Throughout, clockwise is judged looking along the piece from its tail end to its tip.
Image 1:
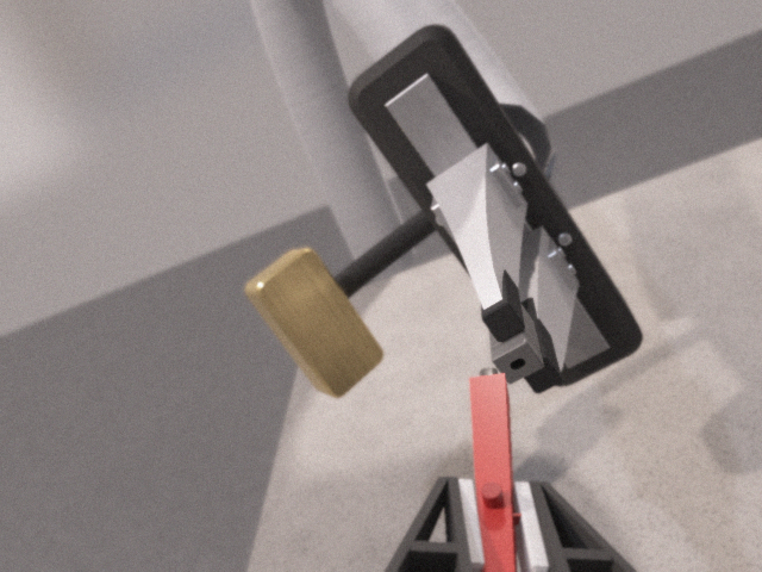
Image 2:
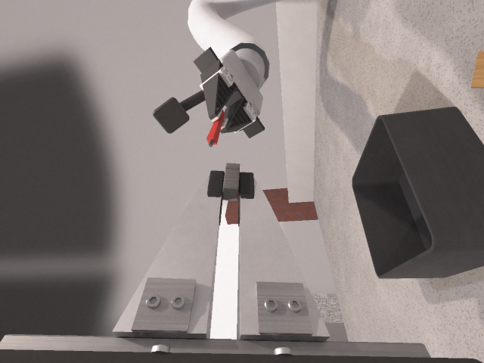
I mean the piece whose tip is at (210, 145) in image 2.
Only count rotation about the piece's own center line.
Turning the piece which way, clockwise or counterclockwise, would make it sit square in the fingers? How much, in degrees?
Clockwise, 17 deg
